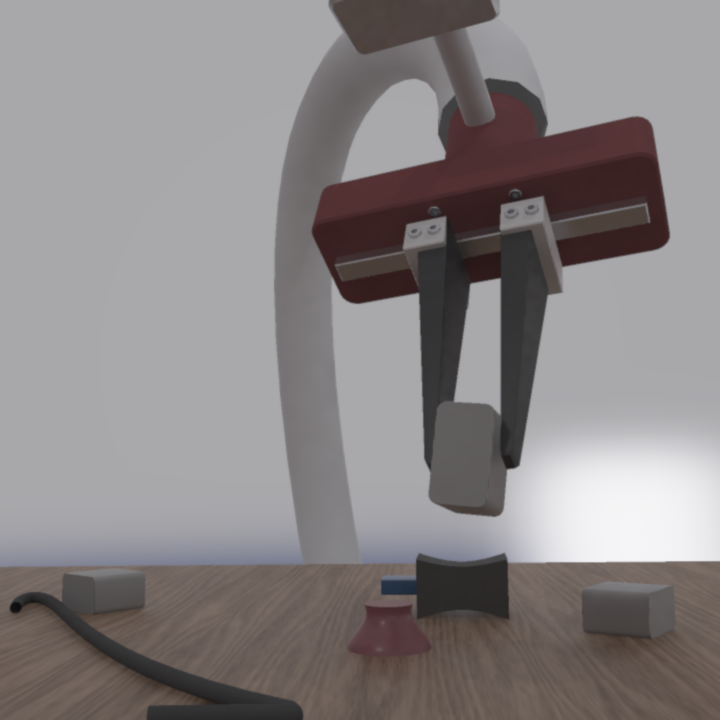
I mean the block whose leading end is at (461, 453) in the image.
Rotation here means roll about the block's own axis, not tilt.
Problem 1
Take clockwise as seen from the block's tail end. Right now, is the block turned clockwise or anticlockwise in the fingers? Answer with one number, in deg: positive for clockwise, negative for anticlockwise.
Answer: -11
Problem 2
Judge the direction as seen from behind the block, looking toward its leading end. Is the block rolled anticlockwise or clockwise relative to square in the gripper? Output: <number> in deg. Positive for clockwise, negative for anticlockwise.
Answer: -11
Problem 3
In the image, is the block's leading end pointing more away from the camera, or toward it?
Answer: Toward
